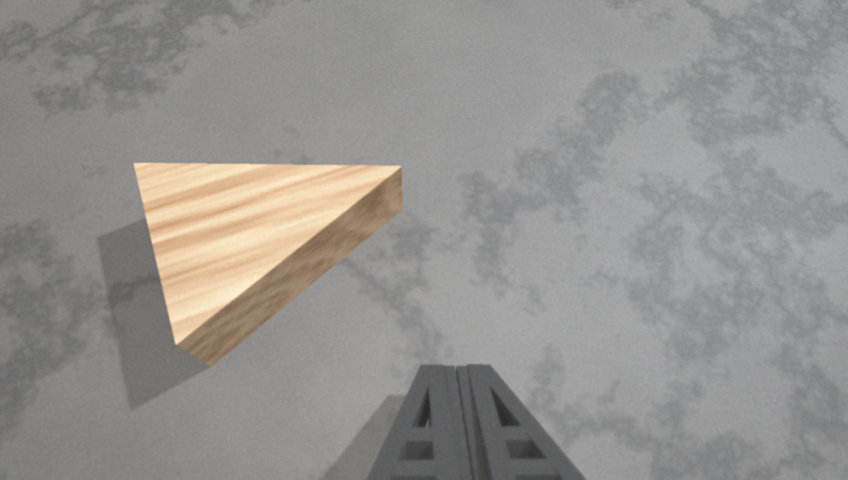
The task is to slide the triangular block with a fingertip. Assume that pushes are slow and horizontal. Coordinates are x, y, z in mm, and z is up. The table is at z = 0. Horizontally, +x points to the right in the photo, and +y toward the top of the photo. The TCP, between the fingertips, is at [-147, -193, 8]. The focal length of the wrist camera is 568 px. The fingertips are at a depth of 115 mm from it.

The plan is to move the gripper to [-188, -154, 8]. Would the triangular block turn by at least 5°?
Yes.

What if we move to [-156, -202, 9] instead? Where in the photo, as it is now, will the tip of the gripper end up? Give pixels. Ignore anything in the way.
[409, 424]

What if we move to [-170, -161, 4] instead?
[351, 242]
